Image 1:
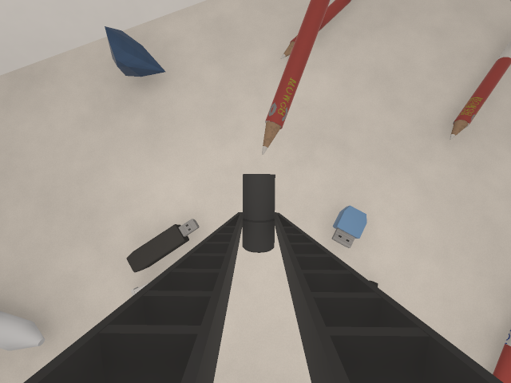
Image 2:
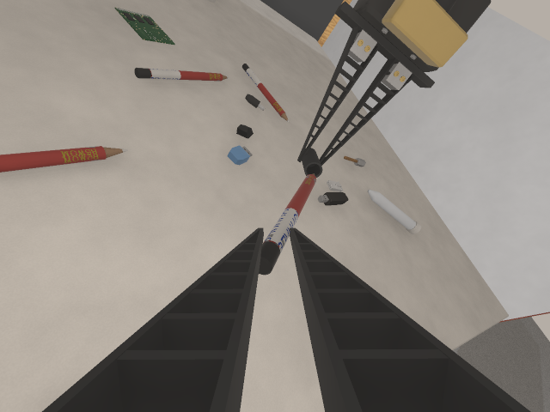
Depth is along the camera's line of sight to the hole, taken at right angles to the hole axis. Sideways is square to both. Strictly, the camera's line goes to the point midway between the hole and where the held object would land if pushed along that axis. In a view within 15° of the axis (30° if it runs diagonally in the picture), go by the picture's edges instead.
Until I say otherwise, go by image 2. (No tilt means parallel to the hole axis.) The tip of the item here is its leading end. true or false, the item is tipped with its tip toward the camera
false
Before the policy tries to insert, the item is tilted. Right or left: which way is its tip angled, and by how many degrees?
Right, 14 degrees
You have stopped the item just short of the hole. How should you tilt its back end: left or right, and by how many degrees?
Right, 14°
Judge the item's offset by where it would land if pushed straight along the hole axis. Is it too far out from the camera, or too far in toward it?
Too far in toward the camera, 2.0 mm.
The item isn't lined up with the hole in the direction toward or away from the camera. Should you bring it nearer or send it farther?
Farther
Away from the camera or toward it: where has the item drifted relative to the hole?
Toward it
